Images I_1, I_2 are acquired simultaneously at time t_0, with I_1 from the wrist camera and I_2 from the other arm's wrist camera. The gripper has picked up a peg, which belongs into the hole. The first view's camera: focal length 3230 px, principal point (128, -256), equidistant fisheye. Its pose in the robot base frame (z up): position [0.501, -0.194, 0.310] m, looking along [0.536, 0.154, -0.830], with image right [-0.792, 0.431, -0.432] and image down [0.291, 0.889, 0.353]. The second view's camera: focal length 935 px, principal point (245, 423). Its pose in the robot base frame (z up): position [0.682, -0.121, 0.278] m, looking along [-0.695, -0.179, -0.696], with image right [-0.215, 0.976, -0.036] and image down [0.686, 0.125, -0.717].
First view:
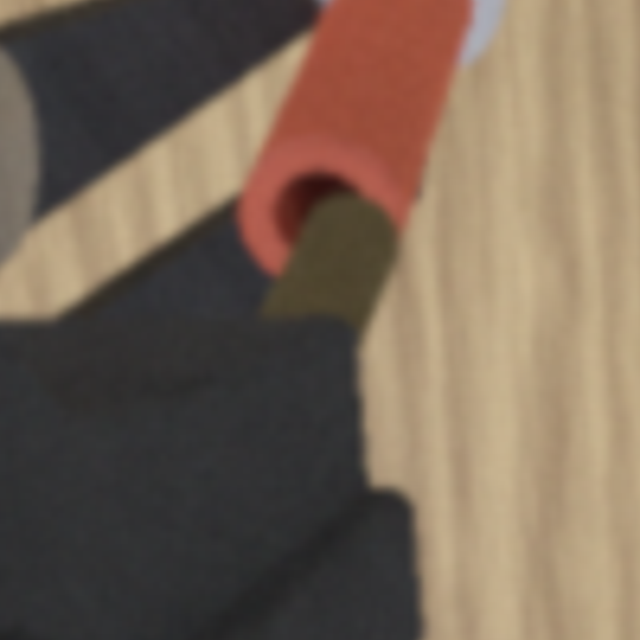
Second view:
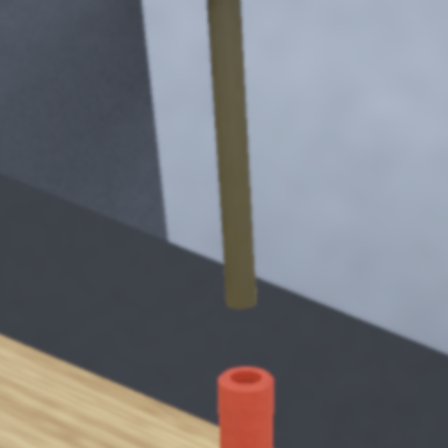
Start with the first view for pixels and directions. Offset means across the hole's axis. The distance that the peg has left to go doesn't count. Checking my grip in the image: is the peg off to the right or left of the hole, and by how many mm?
Right, 1.7 mm
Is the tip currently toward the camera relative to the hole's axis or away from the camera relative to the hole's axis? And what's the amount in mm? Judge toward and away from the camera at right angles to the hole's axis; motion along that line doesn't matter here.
toward, 3.7 mm
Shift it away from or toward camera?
Away
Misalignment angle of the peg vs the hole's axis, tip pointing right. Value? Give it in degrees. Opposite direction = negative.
2
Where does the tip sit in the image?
(352, 240)
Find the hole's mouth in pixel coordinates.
(321, 216)
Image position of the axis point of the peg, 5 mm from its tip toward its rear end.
(335, 277)
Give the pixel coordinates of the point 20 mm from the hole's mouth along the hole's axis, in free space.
(252, 391)
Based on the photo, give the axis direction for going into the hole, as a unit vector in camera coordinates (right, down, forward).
[0.20, -0.23, 0.95]
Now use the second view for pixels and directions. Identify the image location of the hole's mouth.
(245, 377)
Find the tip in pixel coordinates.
(241, 303)
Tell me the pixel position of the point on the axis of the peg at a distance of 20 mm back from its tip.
(233, 163)
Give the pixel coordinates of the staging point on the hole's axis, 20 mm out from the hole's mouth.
(245, 244)
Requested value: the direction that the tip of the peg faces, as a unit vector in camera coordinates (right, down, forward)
[0.05, 0.90, 0.44]
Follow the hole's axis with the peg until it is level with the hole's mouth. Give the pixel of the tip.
(241, 366)
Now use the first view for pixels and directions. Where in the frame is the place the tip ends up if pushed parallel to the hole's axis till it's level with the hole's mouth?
(380, 162)
